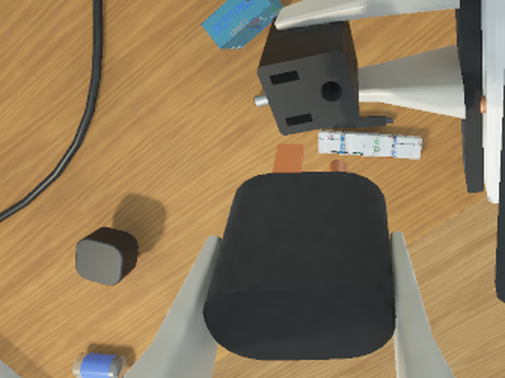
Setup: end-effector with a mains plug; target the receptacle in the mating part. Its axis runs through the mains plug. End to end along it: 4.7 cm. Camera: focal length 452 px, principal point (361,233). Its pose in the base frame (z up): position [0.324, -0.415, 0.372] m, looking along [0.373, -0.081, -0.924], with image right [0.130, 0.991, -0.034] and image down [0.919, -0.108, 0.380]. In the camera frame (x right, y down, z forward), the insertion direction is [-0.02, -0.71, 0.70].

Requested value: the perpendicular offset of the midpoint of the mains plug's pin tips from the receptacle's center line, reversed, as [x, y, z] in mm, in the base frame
[-7.6, -0.7, 3.3]
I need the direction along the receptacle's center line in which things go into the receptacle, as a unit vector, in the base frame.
[-0.40, 0.00, -0.92]
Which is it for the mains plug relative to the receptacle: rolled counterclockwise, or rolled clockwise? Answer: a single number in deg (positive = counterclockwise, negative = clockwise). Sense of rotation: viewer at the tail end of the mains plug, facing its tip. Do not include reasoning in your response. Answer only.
-10.8
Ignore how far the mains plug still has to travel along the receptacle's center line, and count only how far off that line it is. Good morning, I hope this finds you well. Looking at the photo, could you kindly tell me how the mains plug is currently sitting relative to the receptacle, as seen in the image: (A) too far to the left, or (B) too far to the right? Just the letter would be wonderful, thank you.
B
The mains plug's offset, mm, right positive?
3.1 mm
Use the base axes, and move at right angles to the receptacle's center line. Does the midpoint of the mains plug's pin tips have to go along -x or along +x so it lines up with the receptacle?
-x
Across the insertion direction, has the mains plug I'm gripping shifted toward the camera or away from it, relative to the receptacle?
It has shifted away from the camera.
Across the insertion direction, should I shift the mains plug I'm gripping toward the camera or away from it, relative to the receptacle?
I should shift it toward the camera.
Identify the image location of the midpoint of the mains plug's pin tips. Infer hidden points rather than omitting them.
(315,166)
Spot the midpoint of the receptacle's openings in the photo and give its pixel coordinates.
(310,95)
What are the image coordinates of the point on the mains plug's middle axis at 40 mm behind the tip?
(304,295)
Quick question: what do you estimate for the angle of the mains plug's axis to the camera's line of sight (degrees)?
37.2°
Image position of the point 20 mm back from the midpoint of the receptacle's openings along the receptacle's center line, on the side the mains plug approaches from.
(305,137)
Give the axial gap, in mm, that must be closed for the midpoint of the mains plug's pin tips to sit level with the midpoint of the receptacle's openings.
20.4 mm
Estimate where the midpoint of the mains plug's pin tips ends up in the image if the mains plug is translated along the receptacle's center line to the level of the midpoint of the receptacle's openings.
(318,122)
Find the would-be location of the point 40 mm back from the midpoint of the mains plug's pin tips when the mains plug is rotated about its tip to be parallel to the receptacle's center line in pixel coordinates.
(304,295)
